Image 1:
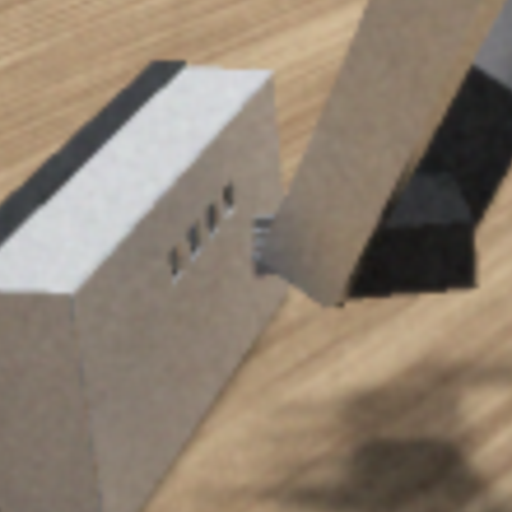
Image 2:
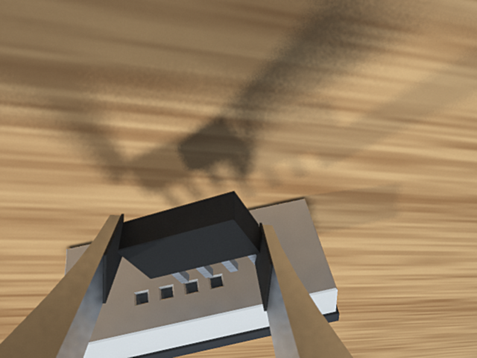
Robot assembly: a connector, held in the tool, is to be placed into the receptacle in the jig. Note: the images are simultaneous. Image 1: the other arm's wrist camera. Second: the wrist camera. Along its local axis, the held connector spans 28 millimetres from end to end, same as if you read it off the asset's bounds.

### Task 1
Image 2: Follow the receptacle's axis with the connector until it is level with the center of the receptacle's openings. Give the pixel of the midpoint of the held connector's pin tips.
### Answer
x=227, y=291

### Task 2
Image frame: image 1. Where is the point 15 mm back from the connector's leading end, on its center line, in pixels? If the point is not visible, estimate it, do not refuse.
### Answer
x=365, y=236

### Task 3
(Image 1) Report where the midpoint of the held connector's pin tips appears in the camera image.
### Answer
x=253, y=245

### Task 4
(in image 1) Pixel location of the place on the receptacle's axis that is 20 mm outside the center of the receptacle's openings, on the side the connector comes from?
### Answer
x=339, y=234

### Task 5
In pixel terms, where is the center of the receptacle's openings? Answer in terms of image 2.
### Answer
x=179, y=289

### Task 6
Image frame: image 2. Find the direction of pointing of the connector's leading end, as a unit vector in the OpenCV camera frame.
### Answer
[0.40, 0.58, 0.71]

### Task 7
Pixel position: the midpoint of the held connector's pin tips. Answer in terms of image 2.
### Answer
x=221, y=270

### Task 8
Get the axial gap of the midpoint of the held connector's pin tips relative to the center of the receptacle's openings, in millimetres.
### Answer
12.4

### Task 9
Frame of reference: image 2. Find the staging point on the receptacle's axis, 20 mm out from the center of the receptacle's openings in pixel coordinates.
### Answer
x=165, y=255

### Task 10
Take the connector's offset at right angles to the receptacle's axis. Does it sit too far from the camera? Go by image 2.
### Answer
No.

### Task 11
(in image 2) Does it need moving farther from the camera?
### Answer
Yes.

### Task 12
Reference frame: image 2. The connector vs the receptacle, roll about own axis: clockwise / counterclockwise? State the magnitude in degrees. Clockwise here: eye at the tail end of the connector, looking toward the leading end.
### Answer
10° clockwise

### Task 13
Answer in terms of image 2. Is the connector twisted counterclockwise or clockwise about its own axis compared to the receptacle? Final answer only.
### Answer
clockwise

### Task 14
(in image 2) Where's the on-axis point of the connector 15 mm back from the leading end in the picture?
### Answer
x=198, y=246

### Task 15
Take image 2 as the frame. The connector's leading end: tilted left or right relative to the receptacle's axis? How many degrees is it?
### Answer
17° right

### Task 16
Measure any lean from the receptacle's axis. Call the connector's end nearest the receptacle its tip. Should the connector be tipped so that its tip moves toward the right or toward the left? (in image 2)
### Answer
Its tip should move toward the left.

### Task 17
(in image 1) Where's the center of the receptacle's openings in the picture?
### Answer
x=204, y=229

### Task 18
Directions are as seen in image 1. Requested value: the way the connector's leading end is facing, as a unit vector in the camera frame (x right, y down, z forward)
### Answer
[-0.99, 0.08, -0.09]

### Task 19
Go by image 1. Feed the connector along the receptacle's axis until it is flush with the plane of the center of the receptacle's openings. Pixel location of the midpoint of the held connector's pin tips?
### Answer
x=166, y=242
